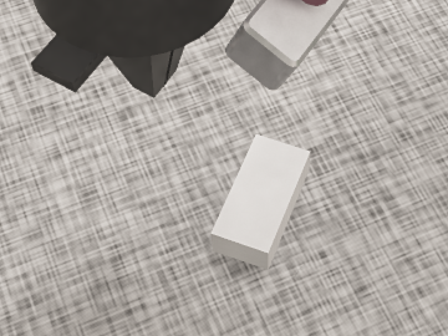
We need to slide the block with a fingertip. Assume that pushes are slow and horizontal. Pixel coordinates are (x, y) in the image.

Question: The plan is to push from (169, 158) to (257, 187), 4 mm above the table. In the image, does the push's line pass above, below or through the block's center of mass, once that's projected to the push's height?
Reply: Above it

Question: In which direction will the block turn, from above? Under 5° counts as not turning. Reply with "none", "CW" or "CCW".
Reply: CW
